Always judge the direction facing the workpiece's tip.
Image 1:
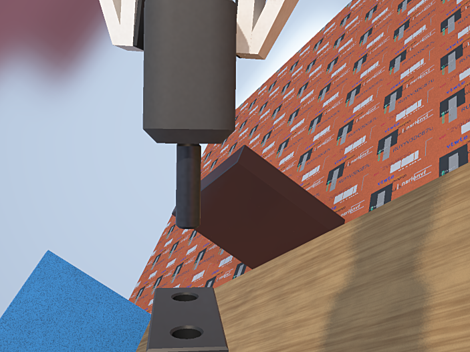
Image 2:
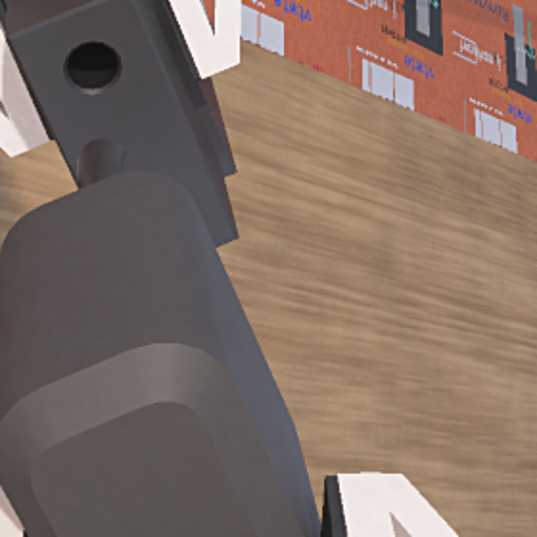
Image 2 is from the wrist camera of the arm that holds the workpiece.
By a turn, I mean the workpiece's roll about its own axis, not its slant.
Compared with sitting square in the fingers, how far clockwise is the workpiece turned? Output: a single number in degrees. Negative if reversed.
23
